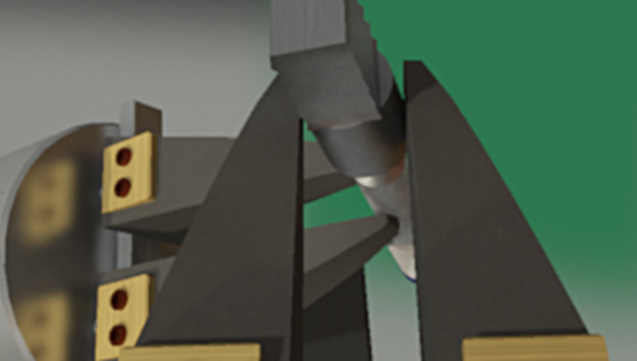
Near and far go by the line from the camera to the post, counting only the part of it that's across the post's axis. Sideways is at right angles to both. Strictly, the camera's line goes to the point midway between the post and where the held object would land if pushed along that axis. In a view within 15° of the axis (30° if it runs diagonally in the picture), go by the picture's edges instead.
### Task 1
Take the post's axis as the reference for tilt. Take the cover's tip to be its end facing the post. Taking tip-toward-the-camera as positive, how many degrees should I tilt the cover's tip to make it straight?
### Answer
-11 degrees
